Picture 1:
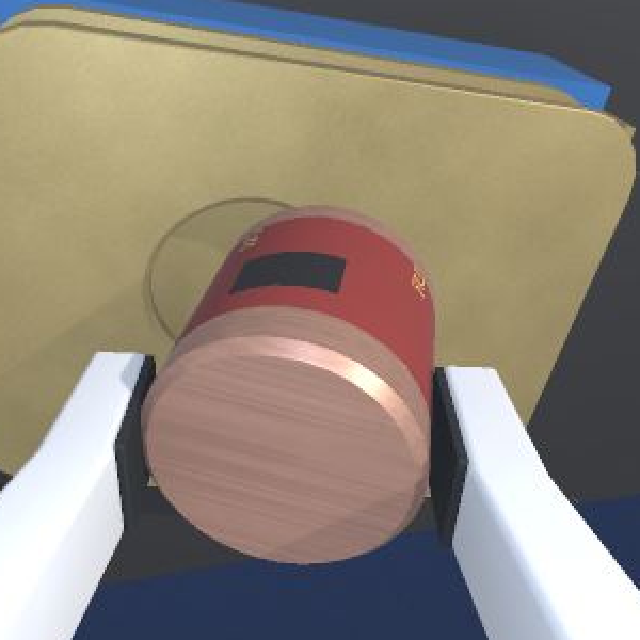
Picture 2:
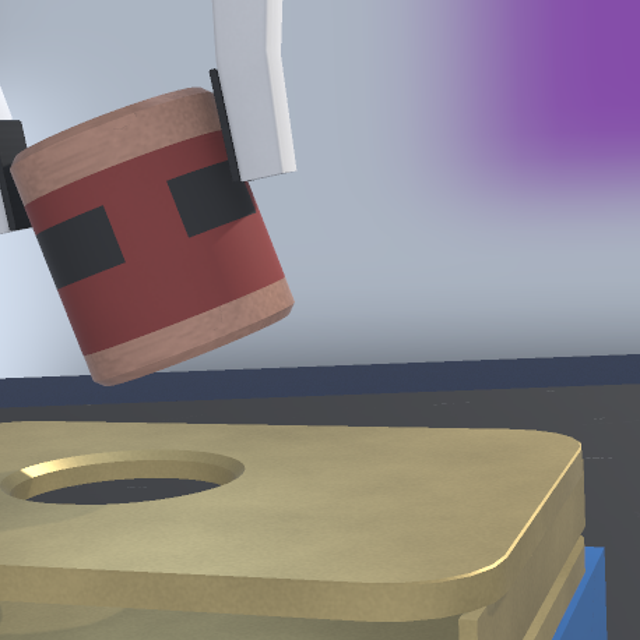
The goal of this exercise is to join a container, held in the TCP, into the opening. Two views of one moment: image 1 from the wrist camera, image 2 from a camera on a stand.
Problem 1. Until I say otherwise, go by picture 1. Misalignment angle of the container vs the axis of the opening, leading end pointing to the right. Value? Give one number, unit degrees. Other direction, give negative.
18

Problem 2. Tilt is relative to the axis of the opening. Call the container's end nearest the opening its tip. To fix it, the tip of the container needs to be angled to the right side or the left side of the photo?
It needs to be angled to the left side.
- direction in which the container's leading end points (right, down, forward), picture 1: [0.20, -0.51, 0.83]

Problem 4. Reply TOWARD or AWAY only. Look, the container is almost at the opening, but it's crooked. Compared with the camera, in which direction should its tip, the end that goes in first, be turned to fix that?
TOWARD

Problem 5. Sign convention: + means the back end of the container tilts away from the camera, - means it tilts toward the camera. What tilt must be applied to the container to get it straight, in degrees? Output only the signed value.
+5
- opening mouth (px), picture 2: (123, 475)
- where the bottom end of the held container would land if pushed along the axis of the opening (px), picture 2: (203, 462)
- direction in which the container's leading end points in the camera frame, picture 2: [0.36, 0.93, 0.04]
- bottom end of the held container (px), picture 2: (197, 349)
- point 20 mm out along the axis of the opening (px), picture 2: (118, 383)
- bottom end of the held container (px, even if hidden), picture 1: (325, 302)
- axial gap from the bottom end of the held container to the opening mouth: 25.4 mm
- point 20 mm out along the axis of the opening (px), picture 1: (254, 336)
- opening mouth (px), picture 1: (246, 293)
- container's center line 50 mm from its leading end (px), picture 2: (114, 137)

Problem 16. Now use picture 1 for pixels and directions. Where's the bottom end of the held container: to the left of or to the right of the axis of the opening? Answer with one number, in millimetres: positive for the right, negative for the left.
17.5
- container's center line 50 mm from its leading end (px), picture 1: (280, 455)
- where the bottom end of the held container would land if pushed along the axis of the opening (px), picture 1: (306, 251)

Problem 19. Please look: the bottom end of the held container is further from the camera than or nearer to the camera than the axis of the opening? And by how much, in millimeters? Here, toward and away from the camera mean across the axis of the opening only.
nearer, 7.4 mm

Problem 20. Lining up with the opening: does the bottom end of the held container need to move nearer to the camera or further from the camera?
further

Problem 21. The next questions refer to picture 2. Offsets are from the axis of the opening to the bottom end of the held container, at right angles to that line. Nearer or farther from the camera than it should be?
farther

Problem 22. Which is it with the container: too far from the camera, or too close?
Too far from the camera, 7.2 mm.
